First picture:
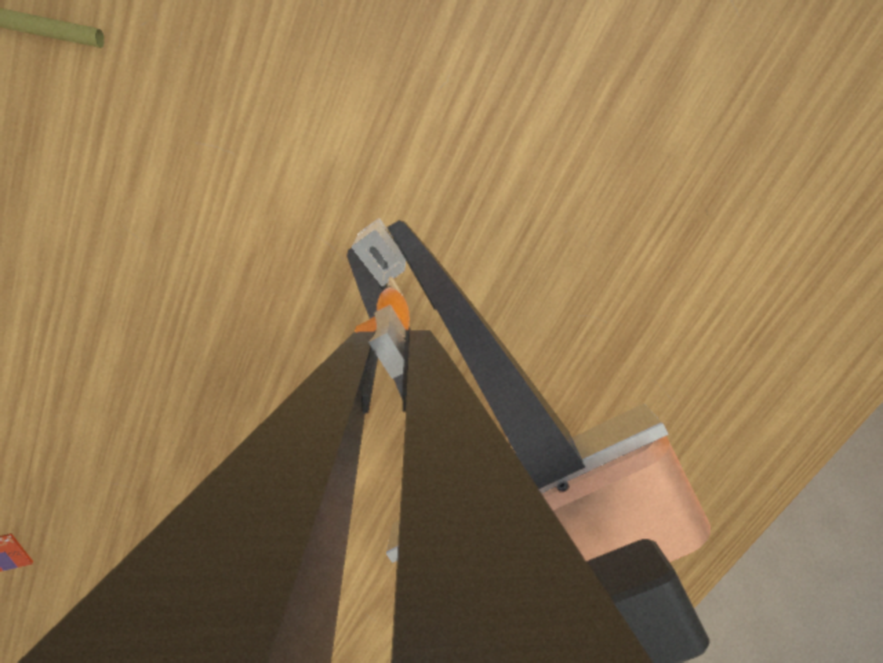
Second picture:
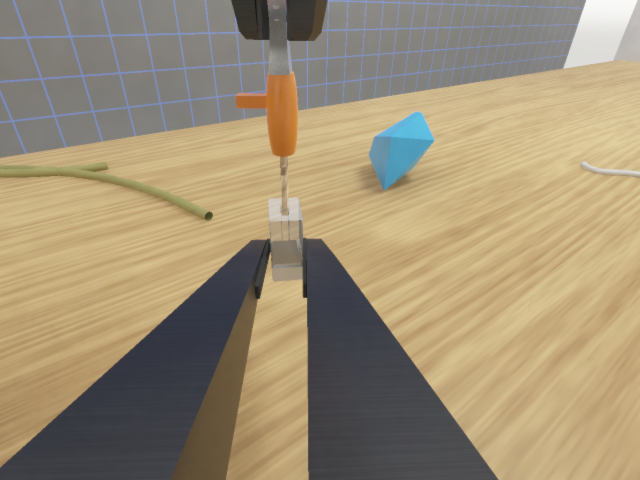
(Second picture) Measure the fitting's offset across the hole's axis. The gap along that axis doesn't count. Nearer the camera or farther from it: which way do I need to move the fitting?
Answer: Farther from it.
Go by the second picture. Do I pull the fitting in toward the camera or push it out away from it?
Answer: Push it out away from the camera, 10.4 mm.
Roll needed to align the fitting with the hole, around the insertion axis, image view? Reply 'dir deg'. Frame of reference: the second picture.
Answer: ccw 7
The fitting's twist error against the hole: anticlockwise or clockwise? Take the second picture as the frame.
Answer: The twist error is clockwise.
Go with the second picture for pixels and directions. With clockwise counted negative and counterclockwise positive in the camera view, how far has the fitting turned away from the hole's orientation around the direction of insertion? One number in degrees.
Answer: -7°
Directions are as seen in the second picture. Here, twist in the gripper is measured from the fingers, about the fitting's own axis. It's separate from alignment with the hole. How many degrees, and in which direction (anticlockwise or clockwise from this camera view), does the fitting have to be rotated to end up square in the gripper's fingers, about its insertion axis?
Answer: 27°, clockwise
